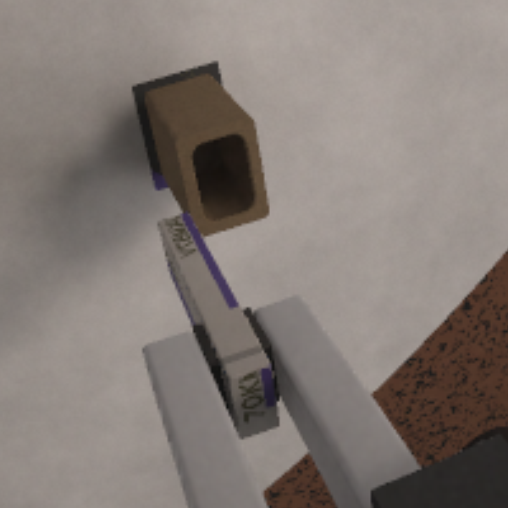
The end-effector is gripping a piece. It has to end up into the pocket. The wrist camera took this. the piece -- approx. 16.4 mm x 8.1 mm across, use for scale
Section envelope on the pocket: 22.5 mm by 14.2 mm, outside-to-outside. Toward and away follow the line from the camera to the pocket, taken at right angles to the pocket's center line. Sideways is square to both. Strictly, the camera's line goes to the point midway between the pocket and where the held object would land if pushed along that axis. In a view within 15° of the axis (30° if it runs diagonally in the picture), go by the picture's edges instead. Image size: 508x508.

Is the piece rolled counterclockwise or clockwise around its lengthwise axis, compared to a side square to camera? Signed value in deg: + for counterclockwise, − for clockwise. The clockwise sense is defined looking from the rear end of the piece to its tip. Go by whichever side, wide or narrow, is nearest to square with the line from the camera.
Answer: -11
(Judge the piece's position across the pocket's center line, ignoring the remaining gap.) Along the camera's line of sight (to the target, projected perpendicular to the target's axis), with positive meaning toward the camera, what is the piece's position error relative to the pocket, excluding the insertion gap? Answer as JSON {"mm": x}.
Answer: {"mm": -4.5}
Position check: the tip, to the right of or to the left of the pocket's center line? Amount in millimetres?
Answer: Left, 18.2 mm
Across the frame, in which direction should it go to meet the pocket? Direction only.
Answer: right
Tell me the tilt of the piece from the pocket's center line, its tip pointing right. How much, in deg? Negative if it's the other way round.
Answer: 0
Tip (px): [179, 244]
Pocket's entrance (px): [224, 179]
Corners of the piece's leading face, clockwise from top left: [156, 221], [188, 211], [200, 265], [170, 275]
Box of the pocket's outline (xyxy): [192, 136, 254, 220]
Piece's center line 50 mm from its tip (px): [236, 363]
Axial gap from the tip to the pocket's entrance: 8.1 mm
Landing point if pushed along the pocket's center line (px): [172, 229]
